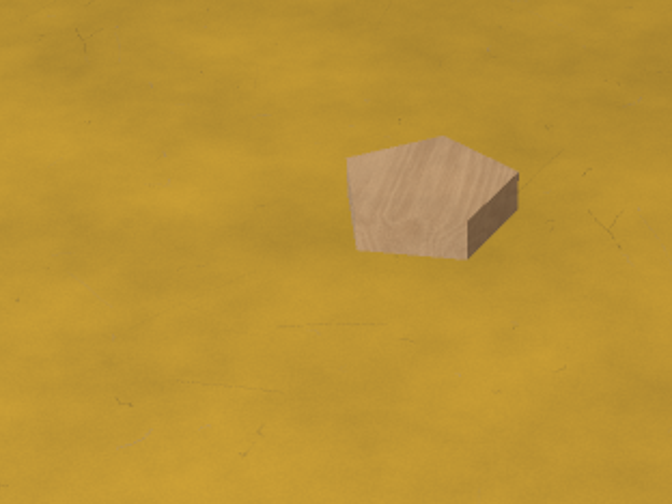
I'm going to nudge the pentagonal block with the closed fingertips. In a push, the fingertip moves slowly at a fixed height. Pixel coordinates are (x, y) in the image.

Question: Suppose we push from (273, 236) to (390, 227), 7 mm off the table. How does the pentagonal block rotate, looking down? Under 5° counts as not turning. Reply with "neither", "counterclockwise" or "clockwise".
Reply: counterclockwise
